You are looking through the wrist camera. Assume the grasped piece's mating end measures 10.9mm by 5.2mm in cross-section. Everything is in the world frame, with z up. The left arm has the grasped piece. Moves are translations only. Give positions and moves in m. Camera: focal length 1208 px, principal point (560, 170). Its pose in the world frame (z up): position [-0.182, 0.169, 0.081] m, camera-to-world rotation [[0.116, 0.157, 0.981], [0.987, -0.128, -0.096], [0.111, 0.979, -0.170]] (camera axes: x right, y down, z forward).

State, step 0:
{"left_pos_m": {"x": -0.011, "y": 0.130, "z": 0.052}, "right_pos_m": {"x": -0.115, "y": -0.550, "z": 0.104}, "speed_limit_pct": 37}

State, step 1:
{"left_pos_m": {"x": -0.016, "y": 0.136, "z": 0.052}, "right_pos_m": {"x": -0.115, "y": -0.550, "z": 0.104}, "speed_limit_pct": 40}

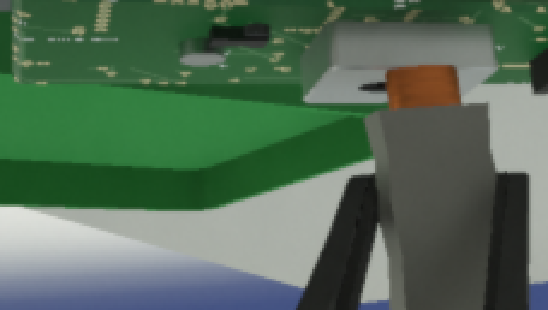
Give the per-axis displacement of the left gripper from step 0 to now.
{"x": -0.005, "y": 0.006, "z": 0.000}
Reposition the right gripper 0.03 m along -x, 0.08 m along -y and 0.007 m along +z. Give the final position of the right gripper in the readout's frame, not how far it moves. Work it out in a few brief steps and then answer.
Now at {"x": -0.115, "y": -0.550, "z": 0.104}
Move by {"x": -0.030, "y": -0.080, "z": 0.007}
x: -0.115 - 0.030 = -0.145
y: -0.550 - 0.080 = -0.630
z: 0.104 + 0.007 = 0.111
=> {"x": -0.145, "y": -0.630, "z": 0.111}
